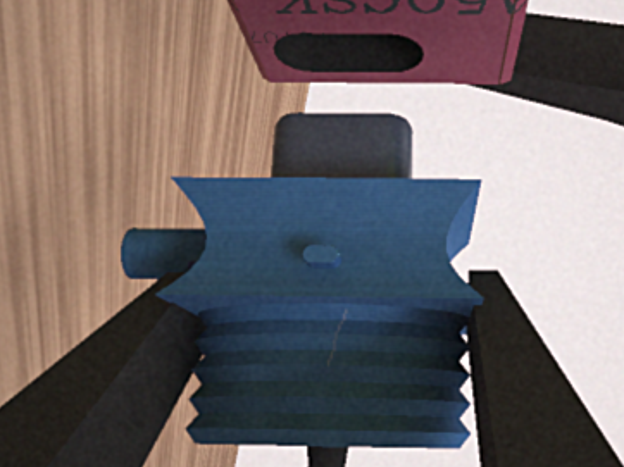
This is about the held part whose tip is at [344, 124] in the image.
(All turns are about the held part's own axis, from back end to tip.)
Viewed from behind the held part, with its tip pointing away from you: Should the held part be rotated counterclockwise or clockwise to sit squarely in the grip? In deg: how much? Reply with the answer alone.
0 degrees
